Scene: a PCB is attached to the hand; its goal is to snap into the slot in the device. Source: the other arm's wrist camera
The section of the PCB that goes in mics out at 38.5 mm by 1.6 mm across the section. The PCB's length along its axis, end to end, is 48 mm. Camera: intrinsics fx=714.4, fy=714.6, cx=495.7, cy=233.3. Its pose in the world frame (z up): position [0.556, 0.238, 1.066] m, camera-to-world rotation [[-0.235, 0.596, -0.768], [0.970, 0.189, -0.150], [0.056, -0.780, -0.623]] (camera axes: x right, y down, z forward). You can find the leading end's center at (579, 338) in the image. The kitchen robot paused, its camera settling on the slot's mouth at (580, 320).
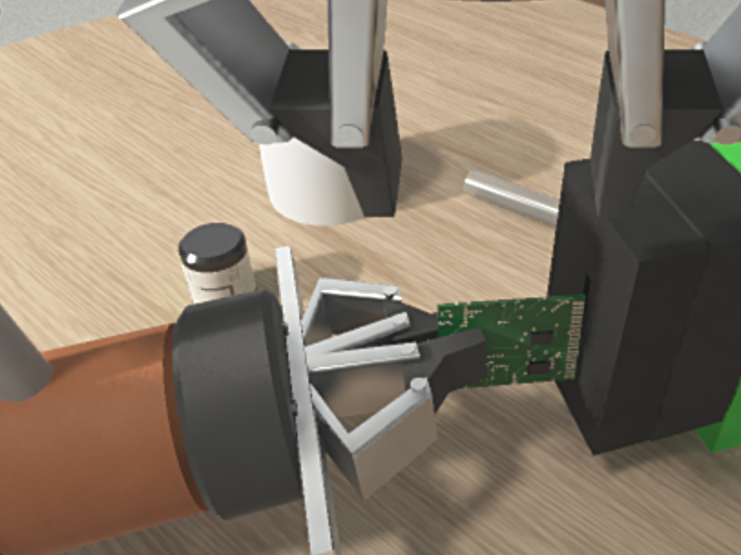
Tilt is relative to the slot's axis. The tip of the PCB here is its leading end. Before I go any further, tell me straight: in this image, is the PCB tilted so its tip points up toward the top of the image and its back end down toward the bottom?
No

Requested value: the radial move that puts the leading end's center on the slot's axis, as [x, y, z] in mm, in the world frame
[-4.1, -2.7, 3.1]

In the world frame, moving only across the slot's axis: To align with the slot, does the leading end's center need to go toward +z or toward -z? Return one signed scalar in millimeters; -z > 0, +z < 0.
-3.1

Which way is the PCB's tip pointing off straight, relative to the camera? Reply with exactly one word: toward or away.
toward

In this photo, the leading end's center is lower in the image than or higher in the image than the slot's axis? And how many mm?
5.8 mm lower

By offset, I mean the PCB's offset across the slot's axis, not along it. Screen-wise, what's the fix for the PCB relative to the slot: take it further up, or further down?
Take it further up on the screen.

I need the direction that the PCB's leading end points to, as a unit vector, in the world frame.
[-0.36, 0.93, 0.02]
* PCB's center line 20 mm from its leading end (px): (521, 342)
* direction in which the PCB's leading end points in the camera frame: [0.99, -0.05, 0.13]
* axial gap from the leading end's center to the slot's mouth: 2.1 mm
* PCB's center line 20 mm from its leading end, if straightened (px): (525, 351)
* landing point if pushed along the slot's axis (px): (585, 337)
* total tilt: 12 degrees
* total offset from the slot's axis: 5.8 mm
